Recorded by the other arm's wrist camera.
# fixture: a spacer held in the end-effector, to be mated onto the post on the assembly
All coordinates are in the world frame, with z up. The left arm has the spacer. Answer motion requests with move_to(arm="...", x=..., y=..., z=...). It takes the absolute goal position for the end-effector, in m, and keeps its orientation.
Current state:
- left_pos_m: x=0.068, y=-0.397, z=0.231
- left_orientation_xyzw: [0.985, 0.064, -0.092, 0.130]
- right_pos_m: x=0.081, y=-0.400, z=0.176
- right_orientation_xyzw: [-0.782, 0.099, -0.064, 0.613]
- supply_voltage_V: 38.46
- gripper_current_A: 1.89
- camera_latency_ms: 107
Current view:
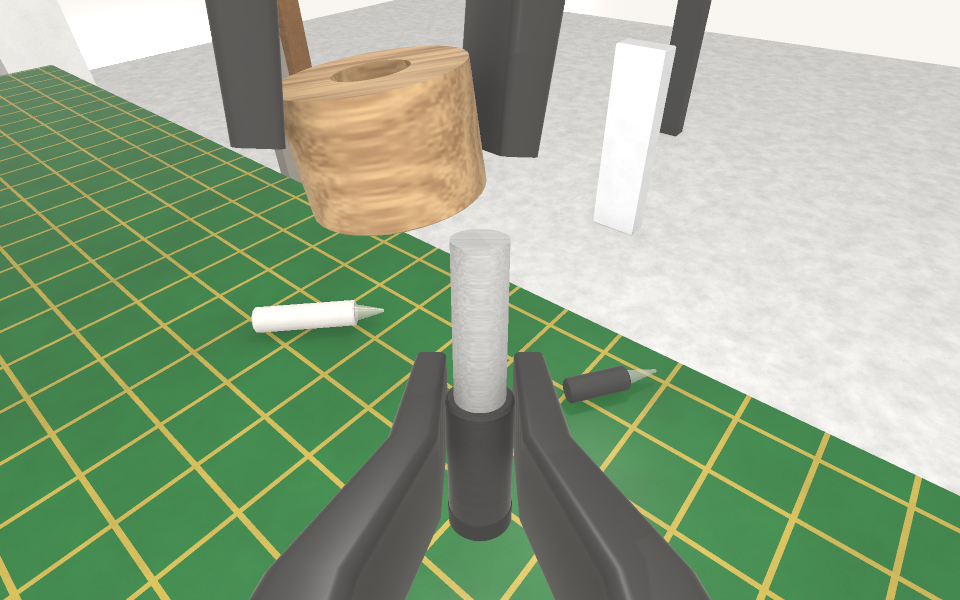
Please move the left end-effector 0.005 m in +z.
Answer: move_to(arm="left", x=0.068, y=-0.397, z=0.236)

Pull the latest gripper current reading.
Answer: 1.89 A
